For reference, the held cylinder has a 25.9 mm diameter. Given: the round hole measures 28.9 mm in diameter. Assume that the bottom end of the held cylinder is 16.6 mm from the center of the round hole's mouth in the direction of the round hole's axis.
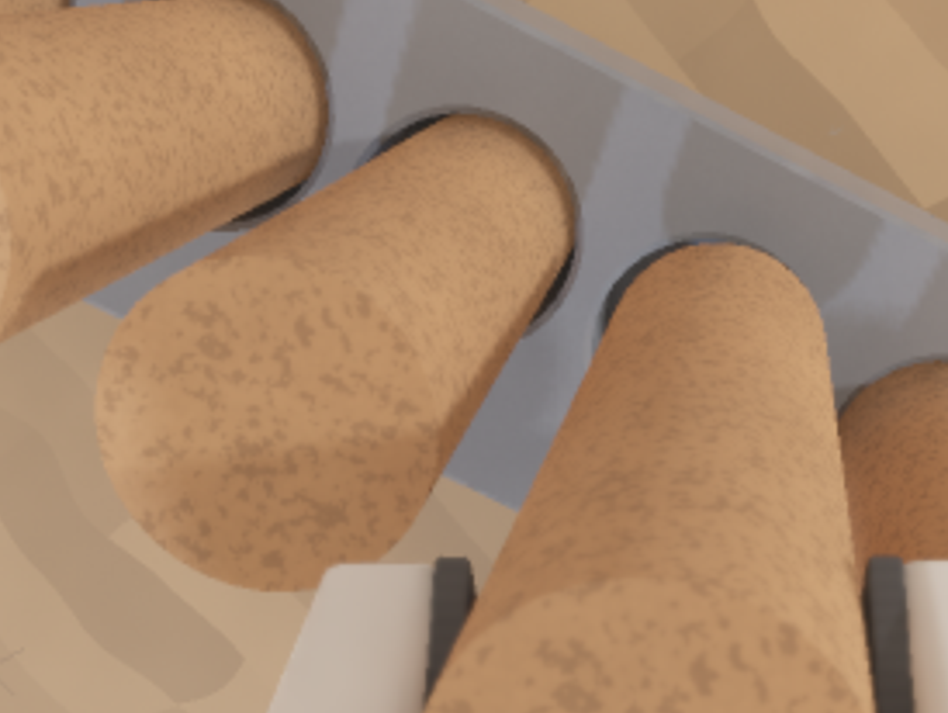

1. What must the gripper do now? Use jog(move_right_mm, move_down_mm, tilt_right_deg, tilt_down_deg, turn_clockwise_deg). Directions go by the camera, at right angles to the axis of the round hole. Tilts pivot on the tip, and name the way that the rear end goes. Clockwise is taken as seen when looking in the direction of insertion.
jog(-1.9, 3.6, 1, 1, 0)
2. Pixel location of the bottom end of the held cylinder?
(716, 353)
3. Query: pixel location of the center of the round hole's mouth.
(703, 353)
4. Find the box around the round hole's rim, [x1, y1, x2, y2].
[591, 240, 815, 462]
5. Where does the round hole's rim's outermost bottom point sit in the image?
(702, 462)
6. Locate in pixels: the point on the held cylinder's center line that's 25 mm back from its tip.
(709, 399)
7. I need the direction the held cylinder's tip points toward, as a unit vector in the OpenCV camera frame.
[0.06, -0.33, 0.94]
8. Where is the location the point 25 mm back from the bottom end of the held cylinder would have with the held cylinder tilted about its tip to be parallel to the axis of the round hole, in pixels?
(712, 403)
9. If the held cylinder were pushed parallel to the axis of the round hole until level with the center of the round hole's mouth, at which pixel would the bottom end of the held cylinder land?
(718, 325)
